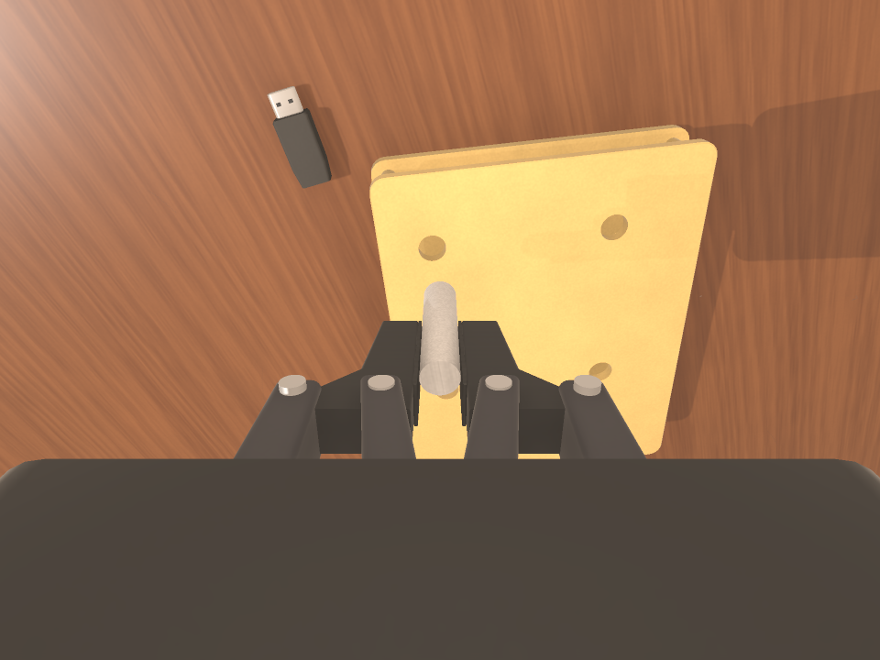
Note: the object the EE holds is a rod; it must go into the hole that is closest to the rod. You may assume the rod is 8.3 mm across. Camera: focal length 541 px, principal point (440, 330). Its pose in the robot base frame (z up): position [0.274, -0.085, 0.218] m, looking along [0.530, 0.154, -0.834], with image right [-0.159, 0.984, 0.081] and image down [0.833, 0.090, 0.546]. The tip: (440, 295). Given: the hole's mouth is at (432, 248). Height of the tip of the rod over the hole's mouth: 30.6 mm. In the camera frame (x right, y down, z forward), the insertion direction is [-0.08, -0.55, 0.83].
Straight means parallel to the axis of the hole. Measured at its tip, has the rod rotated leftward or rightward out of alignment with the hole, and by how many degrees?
Rightward, 4°

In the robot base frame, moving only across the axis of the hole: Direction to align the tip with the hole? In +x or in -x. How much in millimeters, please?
+x, 0.6 mm

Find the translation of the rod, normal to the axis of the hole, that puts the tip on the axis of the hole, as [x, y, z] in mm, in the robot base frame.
[0.6, 0.2, 0.0]

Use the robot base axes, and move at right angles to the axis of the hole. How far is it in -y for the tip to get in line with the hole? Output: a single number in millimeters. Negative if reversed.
-0.2

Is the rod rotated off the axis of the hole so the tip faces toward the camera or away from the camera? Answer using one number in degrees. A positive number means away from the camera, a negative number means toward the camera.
4

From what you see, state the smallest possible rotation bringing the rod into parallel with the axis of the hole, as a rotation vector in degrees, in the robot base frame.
[-5, 3, 0]

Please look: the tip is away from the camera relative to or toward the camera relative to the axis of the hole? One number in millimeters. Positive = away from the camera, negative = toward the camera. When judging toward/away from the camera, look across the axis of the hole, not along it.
-0.6

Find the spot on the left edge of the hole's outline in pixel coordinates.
(418, 250)

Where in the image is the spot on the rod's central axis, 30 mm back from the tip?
(440, 358)

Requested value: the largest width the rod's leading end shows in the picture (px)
32 px

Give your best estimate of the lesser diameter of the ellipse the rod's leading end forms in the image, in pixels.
29 px

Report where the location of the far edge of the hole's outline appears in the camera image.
(434, 260)

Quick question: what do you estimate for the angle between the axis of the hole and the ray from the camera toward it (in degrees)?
25°

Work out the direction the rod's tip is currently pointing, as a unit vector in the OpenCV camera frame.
[0.00, -0.50, 0.87]

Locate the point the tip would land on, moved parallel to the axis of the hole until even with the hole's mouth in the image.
(431, 246)

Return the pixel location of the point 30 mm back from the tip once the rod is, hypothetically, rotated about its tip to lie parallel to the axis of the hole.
(451, 365)
